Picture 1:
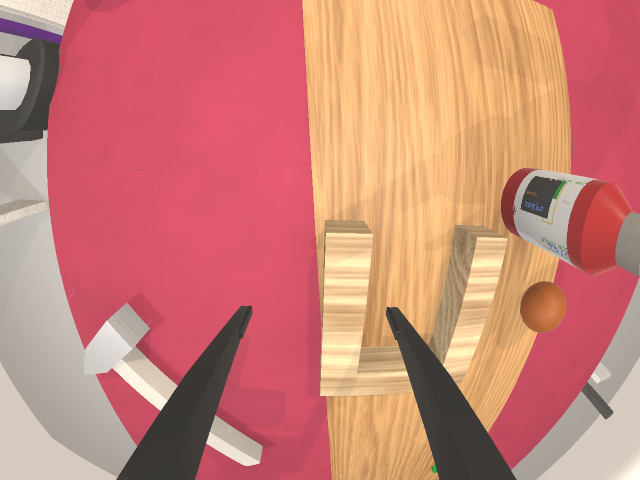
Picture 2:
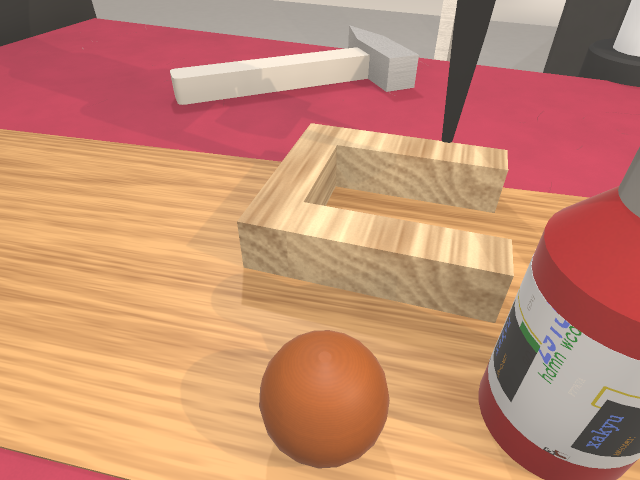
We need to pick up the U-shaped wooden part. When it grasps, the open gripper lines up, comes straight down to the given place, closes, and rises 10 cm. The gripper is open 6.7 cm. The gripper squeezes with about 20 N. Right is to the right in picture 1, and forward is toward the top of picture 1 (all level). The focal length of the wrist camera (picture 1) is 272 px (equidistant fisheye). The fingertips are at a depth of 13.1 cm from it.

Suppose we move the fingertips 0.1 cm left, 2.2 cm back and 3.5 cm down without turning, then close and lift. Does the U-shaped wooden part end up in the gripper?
Yes

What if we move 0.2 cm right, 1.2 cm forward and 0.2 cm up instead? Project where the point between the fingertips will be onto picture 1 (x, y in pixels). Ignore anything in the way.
(323, 291)

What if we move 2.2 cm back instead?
(319, 344)

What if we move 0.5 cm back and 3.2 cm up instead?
(318, 363)

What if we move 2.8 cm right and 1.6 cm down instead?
(369, 294)
